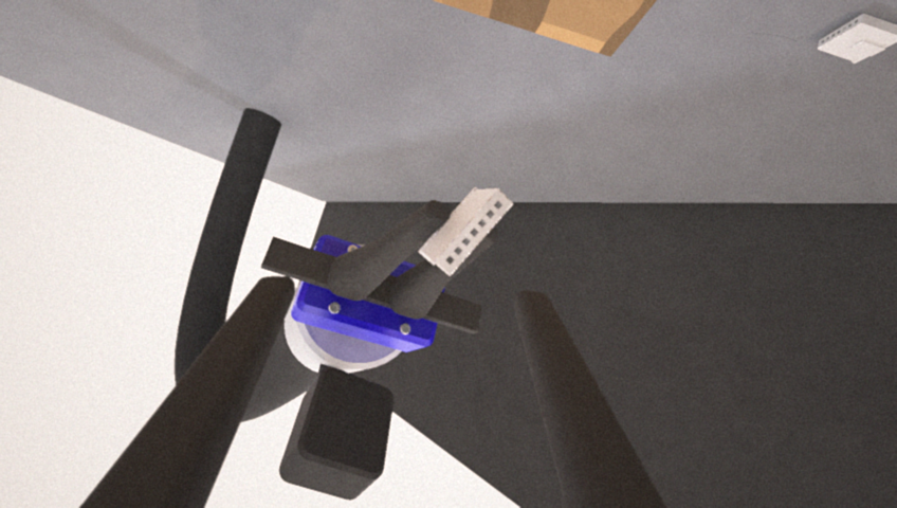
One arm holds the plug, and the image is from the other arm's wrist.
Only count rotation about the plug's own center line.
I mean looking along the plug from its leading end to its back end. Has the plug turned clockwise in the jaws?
Yes
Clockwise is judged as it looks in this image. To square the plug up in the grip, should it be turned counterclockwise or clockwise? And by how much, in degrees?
21° counterclockwise
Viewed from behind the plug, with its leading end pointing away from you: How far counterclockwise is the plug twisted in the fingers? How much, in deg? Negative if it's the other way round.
+21
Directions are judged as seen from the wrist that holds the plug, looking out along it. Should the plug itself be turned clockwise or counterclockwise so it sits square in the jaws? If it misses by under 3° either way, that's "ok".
Clockwise
